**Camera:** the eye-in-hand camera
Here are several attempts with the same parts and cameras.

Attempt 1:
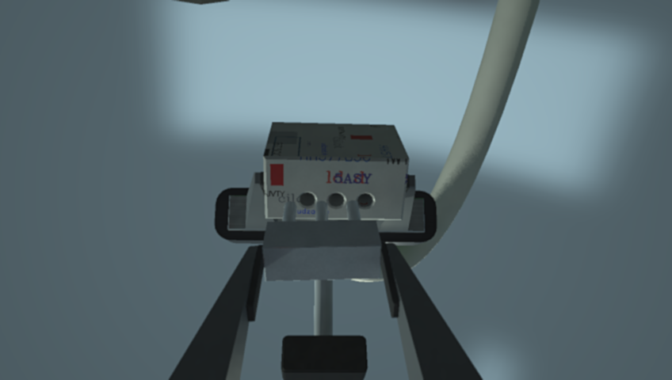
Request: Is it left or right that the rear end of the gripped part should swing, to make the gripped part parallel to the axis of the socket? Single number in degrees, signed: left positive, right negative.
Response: 0
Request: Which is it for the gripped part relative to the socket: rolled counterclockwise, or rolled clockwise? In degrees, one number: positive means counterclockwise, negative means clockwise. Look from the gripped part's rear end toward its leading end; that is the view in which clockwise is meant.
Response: +2
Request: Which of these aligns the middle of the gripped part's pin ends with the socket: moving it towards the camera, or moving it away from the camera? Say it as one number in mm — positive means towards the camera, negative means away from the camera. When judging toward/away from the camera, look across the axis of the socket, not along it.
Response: -4.0
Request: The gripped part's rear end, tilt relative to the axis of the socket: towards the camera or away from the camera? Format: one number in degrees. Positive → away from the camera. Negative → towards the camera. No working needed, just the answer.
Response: 0
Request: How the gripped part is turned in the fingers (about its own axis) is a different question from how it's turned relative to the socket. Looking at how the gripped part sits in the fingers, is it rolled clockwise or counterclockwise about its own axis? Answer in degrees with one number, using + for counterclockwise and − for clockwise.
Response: 0

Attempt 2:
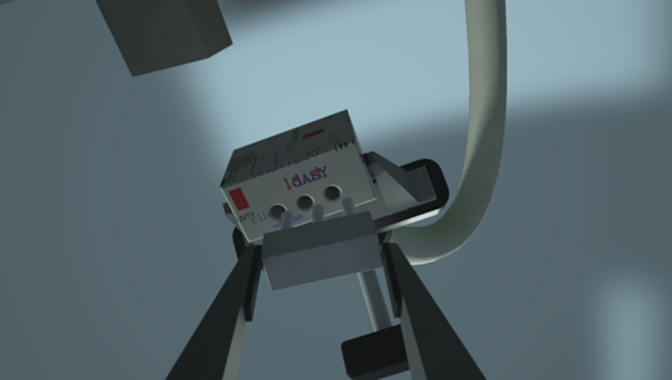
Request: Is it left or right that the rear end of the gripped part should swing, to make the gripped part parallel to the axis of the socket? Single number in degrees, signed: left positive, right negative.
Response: +2
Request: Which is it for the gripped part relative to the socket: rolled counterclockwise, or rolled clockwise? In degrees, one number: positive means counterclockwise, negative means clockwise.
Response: -8
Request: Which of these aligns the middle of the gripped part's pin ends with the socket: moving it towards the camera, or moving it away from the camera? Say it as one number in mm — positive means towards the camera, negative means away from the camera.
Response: -2.7
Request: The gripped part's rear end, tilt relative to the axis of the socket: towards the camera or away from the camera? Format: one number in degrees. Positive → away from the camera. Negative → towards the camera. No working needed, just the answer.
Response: -1
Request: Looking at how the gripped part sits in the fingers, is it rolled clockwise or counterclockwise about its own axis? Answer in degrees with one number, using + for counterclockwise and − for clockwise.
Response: +11

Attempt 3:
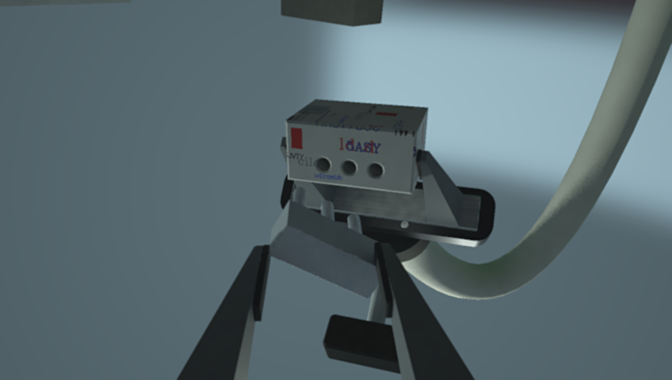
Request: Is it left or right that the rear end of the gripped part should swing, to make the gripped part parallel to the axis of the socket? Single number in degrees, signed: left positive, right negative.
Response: +18
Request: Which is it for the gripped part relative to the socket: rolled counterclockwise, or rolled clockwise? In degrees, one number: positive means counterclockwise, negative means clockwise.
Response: -30
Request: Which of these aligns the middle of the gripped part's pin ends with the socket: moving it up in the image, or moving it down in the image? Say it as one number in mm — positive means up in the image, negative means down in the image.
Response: +4.2
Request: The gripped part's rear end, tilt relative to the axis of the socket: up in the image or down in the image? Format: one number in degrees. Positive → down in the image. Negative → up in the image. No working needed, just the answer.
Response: +3
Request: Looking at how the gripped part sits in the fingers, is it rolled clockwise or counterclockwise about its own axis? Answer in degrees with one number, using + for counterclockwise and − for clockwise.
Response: -30

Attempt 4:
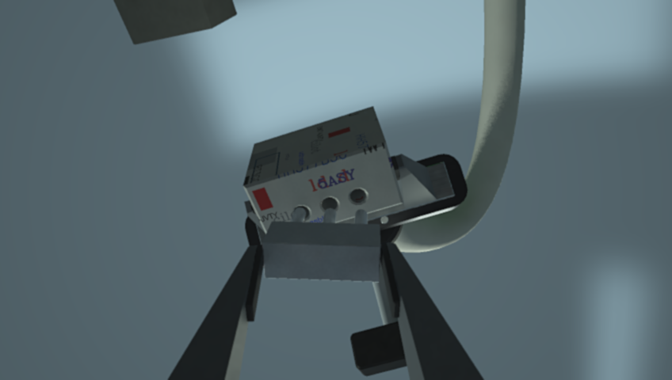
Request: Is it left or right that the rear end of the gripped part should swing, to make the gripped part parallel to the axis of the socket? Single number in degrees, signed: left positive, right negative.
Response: -6
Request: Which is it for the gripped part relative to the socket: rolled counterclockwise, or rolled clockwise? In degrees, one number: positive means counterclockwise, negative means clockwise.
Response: -18
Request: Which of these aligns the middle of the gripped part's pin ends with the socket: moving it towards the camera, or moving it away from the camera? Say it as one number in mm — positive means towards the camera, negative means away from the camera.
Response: +0.2
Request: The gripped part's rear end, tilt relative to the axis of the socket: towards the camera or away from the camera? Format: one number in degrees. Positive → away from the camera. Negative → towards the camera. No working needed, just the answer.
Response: -8
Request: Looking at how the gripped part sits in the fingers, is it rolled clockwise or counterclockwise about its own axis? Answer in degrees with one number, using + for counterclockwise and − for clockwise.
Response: 0

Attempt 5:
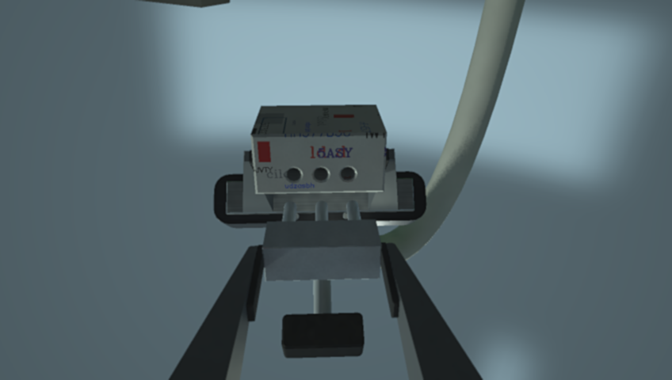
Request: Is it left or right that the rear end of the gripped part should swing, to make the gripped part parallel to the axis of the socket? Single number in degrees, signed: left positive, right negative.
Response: 0
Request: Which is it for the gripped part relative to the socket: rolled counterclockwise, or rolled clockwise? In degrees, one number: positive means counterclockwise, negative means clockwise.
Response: 0
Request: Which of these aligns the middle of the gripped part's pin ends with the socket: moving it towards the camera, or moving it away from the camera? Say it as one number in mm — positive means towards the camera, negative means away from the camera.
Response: 0.0
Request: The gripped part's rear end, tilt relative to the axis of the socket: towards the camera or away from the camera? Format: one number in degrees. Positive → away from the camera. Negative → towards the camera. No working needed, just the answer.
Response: 0
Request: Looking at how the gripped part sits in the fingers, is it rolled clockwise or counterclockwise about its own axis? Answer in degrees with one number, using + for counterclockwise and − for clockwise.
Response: 0

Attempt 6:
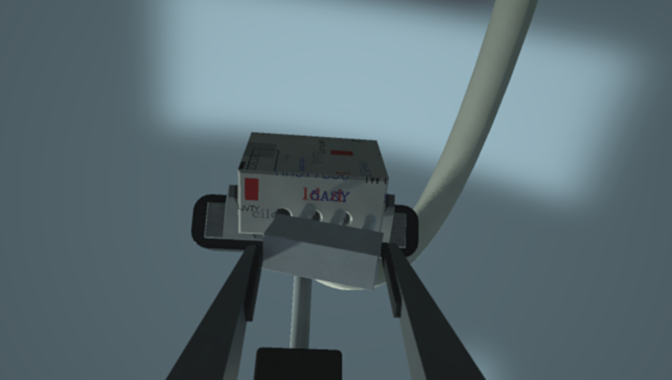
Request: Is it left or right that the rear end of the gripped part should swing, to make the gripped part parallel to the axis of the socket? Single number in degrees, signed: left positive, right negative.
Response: -13
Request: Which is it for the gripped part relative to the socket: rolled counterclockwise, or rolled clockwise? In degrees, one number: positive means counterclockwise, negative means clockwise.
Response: -1
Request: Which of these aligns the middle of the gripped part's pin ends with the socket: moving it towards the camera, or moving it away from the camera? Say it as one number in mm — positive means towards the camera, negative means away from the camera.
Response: -3.8
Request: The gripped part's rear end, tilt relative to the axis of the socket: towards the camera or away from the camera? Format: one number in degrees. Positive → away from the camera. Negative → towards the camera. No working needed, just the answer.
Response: -6
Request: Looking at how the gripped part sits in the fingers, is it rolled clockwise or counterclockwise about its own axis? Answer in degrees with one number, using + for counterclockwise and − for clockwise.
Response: -6

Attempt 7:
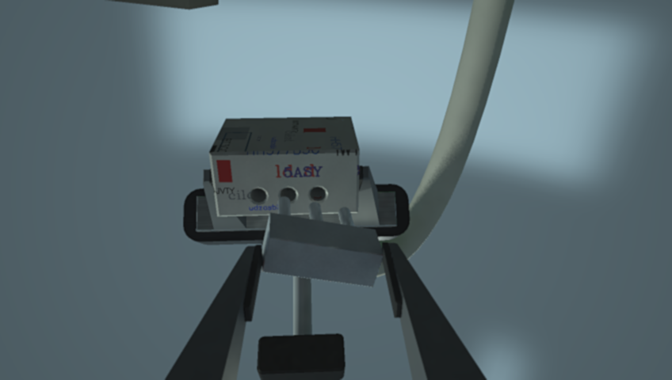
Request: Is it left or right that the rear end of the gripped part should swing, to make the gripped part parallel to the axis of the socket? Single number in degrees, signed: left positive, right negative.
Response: +4
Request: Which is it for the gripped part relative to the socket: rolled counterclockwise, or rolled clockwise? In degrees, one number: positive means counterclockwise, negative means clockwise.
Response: -14
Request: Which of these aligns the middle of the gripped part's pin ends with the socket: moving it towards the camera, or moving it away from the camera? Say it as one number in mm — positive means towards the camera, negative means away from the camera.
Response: +0.1
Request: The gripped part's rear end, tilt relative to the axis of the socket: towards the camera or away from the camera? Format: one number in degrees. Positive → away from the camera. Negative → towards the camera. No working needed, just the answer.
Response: -1
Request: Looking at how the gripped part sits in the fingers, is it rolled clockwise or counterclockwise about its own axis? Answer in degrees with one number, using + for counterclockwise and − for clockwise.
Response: -14

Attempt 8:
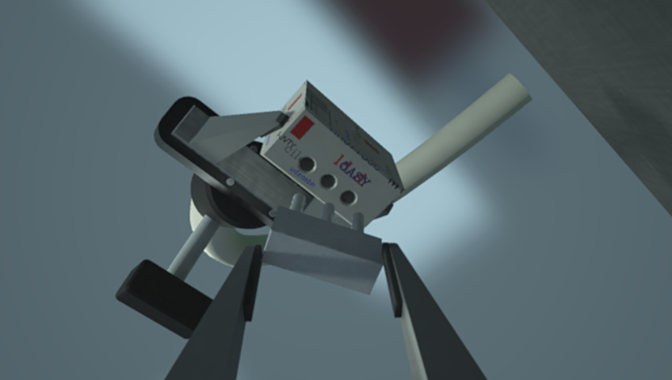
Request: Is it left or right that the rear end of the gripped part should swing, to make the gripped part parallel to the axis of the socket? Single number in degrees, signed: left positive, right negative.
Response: -5
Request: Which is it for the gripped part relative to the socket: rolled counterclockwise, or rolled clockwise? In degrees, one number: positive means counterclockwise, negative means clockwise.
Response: +24
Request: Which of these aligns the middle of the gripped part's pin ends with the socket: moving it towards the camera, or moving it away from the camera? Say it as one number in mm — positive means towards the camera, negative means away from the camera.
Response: +0.3
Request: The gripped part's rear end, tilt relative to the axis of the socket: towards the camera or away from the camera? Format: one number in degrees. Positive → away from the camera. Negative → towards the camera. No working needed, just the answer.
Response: -2
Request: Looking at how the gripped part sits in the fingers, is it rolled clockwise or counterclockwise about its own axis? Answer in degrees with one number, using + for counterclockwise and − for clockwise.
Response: -19
